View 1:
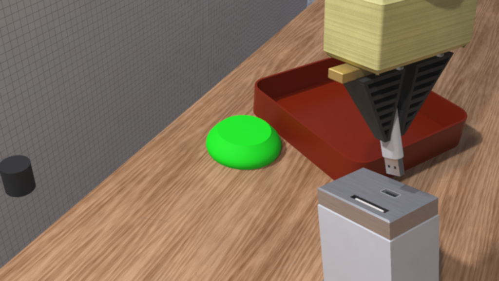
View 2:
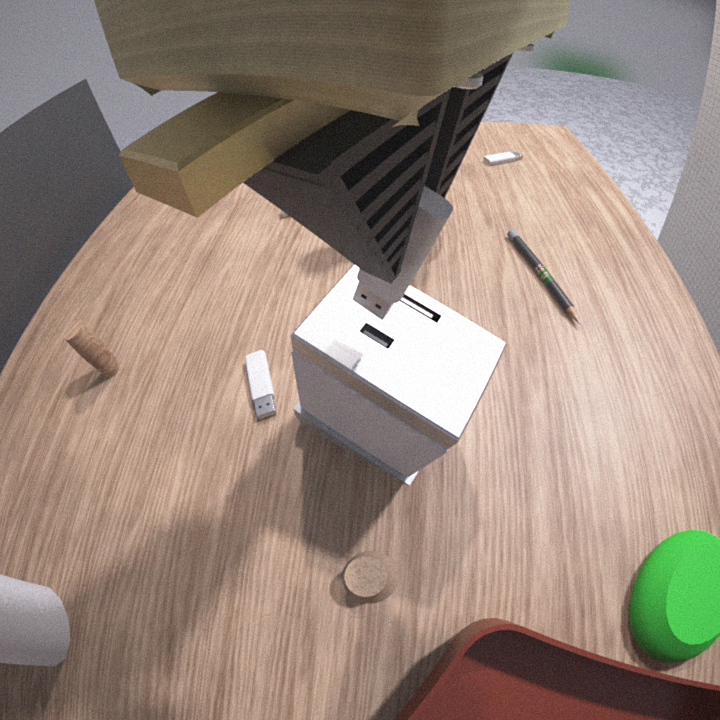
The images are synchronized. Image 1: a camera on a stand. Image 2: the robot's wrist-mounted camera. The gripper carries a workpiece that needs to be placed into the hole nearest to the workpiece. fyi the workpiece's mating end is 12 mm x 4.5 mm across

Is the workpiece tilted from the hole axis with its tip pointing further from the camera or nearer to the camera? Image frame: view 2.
further
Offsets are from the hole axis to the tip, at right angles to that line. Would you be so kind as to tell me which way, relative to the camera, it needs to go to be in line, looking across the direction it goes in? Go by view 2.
Toward the camera
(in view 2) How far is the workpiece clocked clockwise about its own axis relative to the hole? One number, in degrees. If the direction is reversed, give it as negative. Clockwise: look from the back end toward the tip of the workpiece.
0
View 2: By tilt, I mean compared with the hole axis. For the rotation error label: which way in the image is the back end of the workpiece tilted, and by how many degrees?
Right, 7°
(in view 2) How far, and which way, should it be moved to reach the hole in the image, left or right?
4.3 mm right
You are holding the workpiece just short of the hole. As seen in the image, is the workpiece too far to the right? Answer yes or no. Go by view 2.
No
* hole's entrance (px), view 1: (390, 193)
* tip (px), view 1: (395, 173)
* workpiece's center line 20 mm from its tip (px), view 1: (391, 145)
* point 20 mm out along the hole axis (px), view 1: (389, 166)
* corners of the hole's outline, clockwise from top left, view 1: (380, 191), (386, 188), (400, 194), (394, 197)
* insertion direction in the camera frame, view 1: [0.12, 0.92, 0.38]
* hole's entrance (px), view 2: (377, 335)
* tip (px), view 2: (370, 305)
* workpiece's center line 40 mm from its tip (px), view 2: (409, 221)
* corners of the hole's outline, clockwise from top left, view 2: (365, 321), (395, 339), (388, 349), (358, 331)
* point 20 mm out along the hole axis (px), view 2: (385, 303)
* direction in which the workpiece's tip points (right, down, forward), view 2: [-0.20, 0.41, 0.89]
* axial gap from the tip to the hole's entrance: 15.5 mm
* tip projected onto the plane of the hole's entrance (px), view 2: (365, 330)
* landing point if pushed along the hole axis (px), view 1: (396, 194)
